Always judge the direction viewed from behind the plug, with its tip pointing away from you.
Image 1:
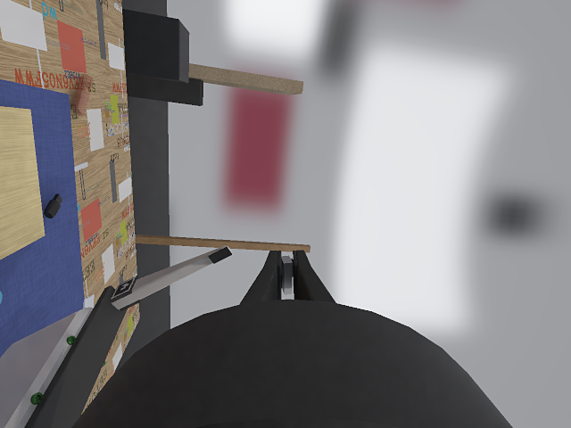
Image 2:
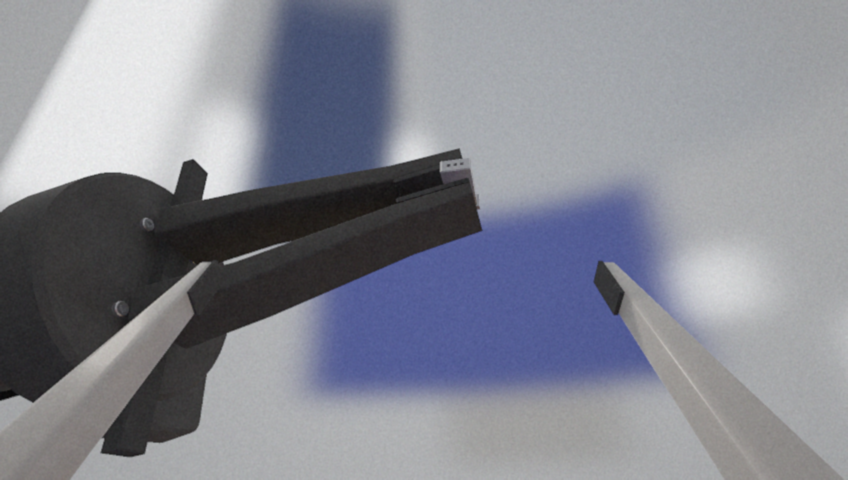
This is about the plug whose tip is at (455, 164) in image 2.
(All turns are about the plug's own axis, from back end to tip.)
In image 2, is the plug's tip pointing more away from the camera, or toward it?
Toward
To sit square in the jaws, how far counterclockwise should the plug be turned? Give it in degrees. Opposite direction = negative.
-10
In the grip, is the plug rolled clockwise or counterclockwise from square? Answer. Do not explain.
Counterclockwise
